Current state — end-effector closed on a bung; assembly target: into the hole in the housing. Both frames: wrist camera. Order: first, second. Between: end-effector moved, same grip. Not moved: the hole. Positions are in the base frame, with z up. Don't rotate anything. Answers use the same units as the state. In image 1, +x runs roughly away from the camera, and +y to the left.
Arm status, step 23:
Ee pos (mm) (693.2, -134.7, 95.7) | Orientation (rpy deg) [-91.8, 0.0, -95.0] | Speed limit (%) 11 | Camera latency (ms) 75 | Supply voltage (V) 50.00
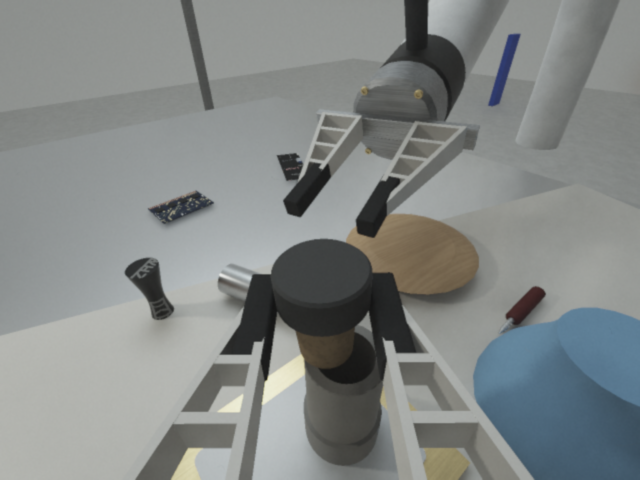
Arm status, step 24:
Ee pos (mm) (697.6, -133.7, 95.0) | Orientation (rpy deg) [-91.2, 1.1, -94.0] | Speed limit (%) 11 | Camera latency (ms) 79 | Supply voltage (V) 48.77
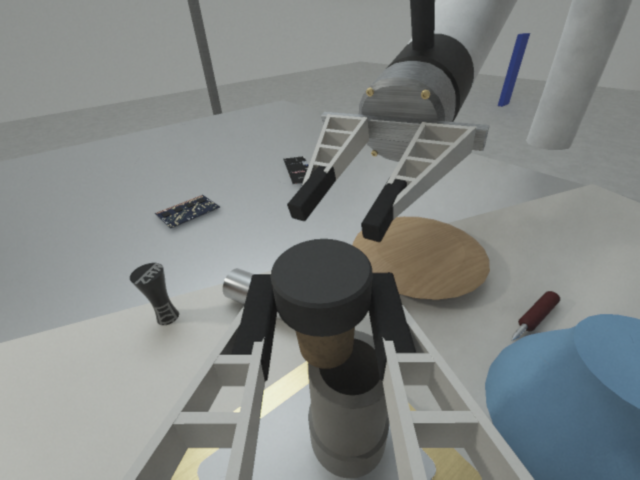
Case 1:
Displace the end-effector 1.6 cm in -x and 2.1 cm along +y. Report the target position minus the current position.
(-16.0, 21.0, 0.0)
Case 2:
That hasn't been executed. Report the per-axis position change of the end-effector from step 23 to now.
(4.4, 1.0, -0.7)
